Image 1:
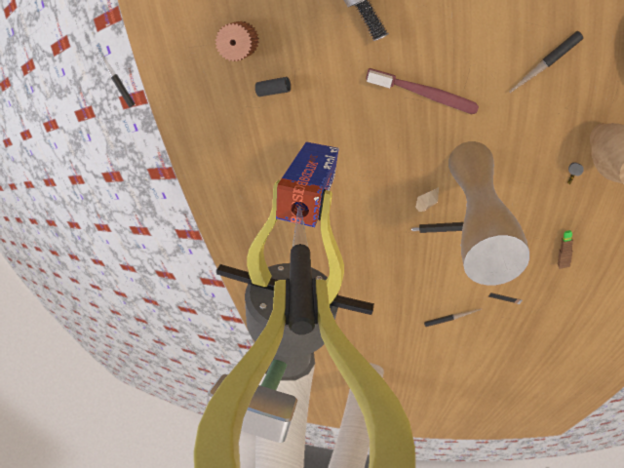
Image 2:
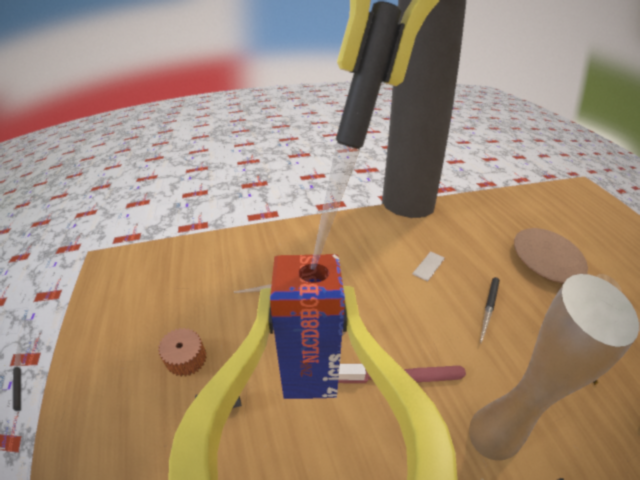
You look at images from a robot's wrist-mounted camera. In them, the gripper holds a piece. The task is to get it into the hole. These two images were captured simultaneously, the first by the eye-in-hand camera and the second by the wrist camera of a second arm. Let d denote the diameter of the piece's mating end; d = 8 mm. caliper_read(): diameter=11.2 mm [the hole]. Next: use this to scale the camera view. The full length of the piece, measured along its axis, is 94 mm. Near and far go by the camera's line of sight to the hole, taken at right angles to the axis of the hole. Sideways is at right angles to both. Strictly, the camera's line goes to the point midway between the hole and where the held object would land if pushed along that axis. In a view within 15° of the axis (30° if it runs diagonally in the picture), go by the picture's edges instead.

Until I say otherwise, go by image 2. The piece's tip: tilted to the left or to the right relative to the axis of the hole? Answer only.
left
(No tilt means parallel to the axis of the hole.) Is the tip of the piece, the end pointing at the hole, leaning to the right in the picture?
No
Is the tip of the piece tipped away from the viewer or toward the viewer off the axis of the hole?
toward
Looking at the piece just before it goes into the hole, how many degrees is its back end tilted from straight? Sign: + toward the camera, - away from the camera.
-9°
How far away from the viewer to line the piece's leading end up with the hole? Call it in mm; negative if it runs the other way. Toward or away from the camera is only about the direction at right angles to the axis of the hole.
-2
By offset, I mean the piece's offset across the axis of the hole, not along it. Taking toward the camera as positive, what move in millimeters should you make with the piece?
2 mm
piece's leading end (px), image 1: [299, 206]
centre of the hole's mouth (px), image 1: [299, 209]
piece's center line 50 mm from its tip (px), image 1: [300, 256]
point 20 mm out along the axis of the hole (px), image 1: [290, 229]
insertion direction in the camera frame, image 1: [0.25, -0.58, 0.77]
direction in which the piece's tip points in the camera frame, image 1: [-0.02, -0.50, 0.87]
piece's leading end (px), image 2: [313, 268]
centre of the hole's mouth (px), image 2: [313, 272]
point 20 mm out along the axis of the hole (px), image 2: [313, 225]
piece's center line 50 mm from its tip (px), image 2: [352, 133]
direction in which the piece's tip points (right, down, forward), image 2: [-0.25, 0.90, 0.36]
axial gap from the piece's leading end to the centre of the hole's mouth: 0 mm
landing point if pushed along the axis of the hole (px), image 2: [313, 269]
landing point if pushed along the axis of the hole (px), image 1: [299, 206]
